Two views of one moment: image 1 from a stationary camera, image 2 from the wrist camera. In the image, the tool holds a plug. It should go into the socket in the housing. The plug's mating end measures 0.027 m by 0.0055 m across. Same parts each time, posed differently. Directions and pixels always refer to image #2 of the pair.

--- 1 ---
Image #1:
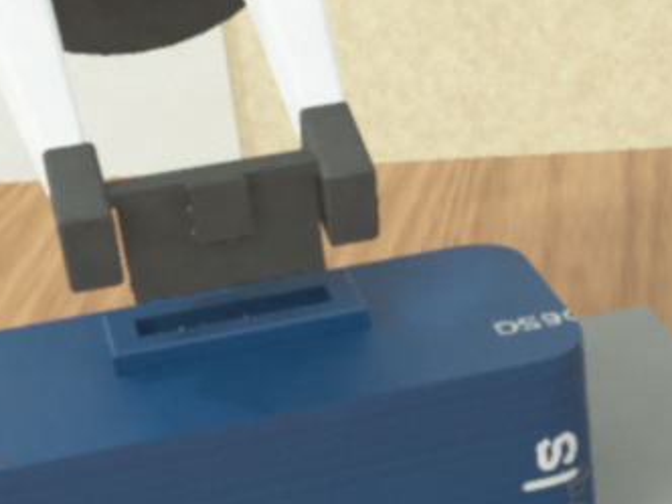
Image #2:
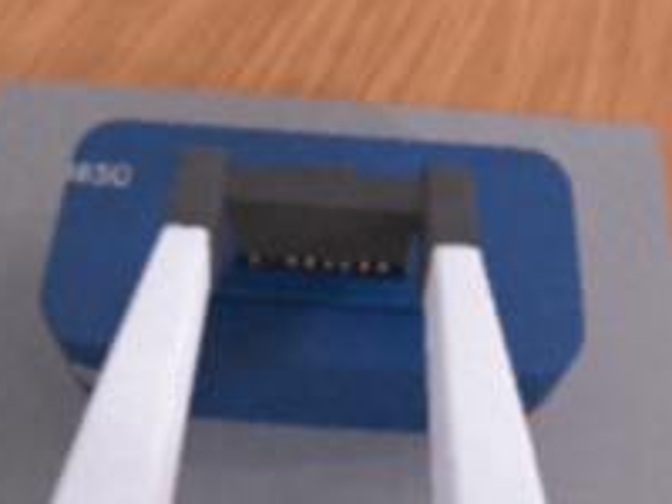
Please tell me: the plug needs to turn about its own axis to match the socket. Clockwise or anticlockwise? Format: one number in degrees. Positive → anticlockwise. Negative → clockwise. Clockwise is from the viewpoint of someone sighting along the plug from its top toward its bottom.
0.0
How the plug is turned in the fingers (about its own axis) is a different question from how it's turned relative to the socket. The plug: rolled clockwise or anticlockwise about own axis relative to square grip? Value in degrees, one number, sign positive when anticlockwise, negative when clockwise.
0.0
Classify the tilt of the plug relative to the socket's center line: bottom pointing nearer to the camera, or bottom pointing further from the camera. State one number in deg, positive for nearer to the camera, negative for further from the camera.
0.0
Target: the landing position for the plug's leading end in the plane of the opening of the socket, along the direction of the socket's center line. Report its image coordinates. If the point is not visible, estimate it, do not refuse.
(319, 258)
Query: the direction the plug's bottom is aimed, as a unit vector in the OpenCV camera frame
[-0.07, 0.58, 0.81]

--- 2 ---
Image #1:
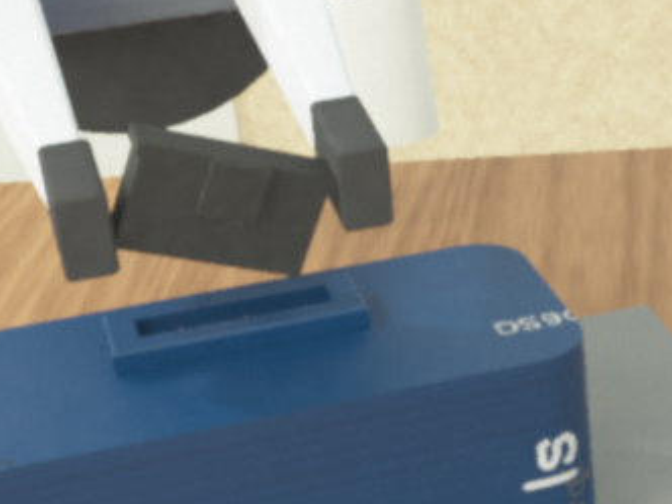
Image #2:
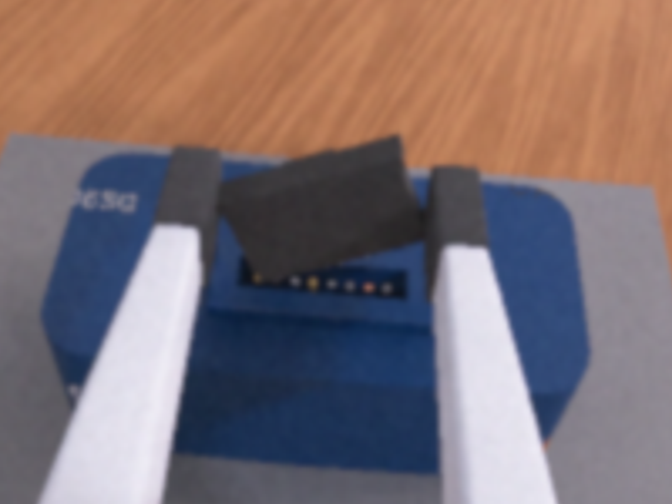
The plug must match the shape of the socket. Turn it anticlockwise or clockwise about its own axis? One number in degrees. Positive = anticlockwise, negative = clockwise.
-4.1
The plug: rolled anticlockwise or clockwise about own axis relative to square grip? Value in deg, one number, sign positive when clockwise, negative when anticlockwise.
-1.4
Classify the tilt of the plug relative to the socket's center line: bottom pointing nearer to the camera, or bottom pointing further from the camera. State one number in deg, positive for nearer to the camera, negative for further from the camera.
8.5
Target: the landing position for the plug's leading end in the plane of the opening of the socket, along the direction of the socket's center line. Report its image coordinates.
(339, 285)
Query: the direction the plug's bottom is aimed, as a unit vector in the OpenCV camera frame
[0.32, 0.77, 0.55]

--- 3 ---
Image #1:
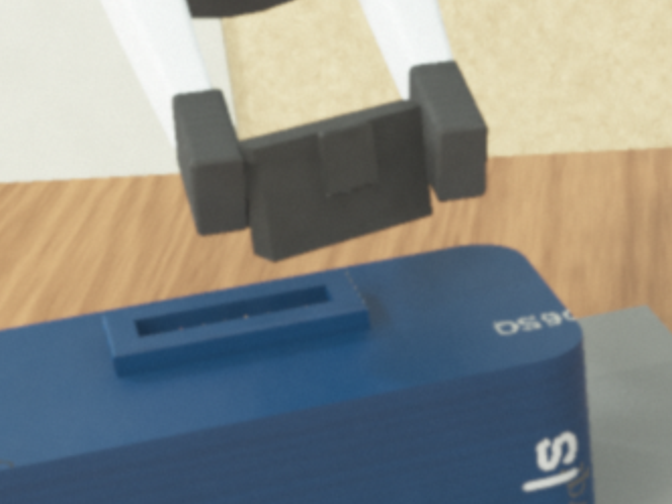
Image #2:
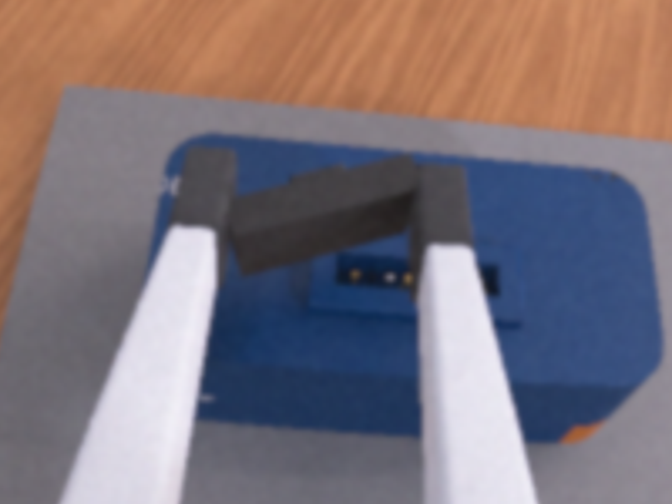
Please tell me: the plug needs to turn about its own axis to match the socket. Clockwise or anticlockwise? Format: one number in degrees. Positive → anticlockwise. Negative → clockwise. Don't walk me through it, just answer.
-21.4
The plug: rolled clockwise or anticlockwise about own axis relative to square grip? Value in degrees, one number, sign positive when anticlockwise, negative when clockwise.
21.3
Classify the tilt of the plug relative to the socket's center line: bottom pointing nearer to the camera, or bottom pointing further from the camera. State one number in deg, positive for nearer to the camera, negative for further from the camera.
-5.0
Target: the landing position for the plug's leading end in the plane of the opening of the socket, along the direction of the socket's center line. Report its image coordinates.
(315, 265)
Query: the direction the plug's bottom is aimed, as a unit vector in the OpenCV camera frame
[-0.09, 0.51, 0.86]

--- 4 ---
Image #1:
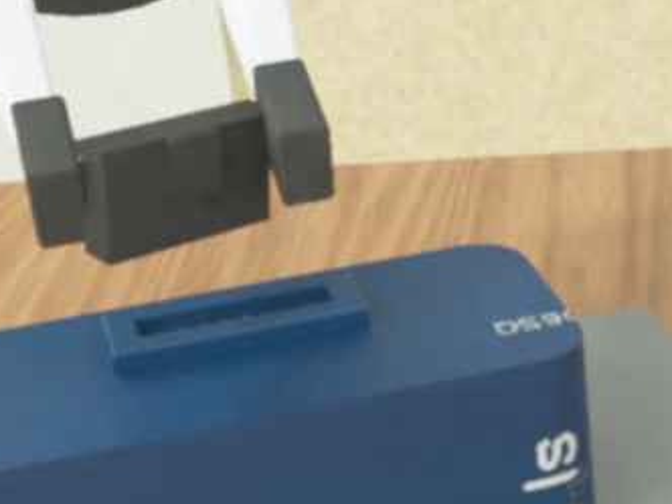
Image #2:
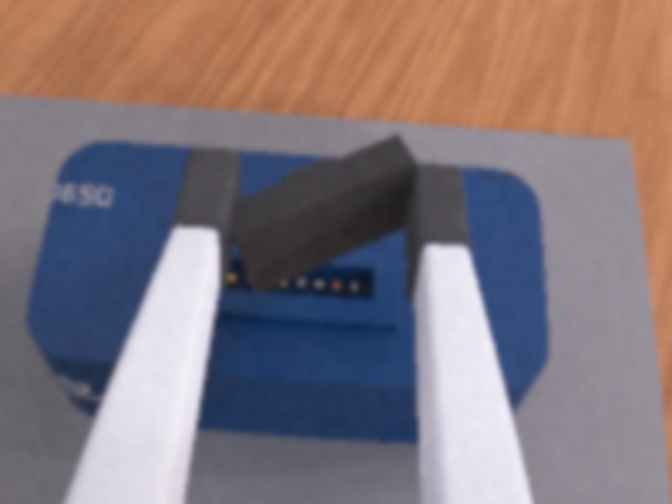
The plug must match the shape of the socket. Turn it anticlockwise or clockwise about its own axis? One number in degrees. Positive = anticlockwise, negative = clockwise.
-28.0
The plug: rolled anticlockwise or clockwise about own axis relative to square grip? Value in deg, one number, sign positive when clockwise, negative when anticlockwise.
-27.8
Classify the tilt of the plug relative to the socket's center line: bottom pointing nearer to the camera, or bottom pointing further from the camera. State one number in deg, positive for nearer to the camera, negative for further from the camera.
3.8
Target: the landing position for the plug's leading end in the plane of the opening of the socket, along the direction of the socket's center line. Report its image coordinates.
(326, 281)
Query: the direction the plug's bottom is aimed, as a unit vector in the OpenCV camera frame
[0.07, 0.63, 0.78]

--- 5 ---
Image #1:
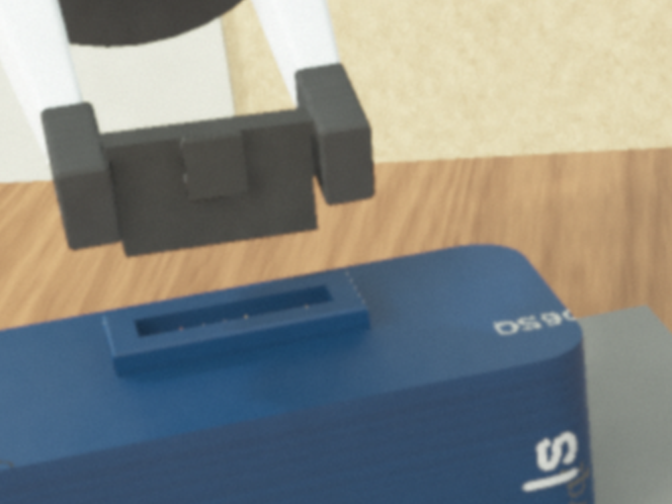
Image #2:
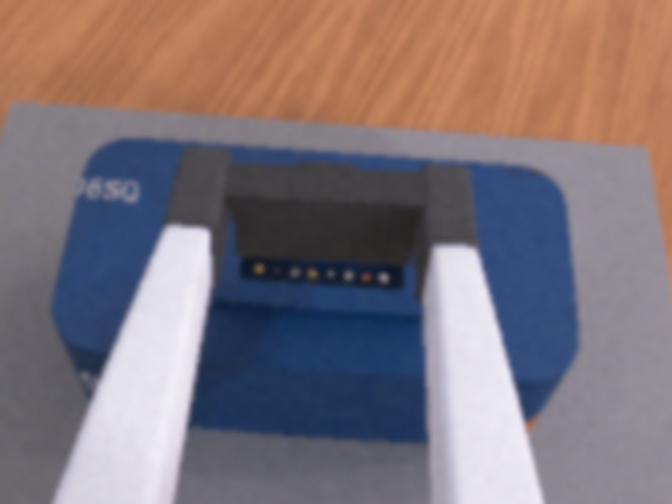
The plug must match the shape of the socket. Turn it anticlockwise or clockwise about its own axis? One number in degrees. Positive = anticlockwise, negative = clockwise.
0.0
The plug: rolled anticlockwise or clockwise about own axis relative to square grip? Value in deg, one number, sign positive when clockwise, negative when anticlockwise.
0.0
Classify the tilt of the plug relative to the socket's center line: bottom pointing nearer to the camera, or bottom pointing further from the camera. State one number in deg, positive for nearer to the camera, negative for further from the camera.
1.8
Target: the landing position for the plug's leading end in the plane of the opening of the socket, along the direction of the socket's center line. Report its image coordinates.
(321, 280)
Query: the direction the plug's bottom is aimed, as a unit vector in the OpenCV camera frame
[-0.04, 0.64, 0.77]

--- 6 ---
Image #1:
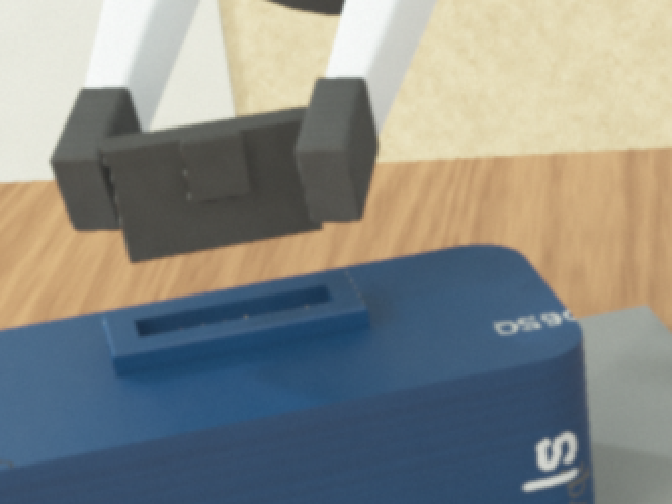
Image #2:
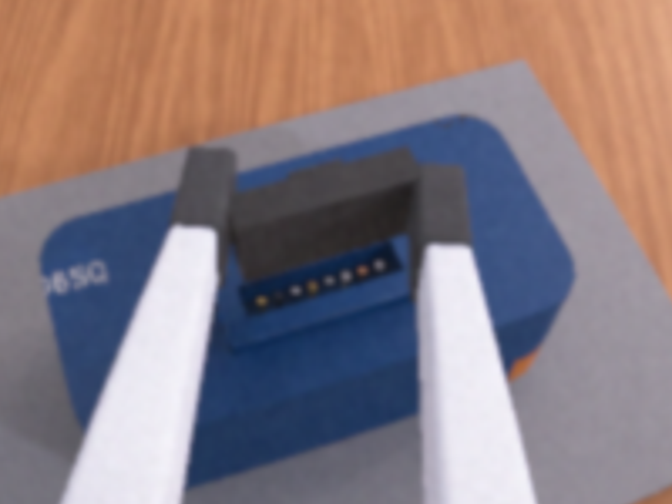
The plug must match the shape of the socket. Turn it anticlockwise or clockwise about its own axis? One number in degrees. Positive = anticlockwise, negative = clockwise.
0.0
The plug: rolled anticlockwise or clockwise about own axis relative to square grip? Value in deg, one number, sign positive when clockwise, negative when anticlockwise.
-23.2
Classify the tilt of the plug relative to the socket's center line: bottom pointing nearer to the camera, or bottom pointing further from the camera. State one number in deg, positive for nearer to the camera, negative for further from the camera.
-0.3
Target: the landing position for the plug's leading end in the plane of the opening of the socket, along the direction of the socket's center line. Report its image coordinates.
(319, 278)
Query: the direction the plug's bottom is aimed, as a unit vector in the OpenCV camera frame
[-0.06, 0.60, 0.80]
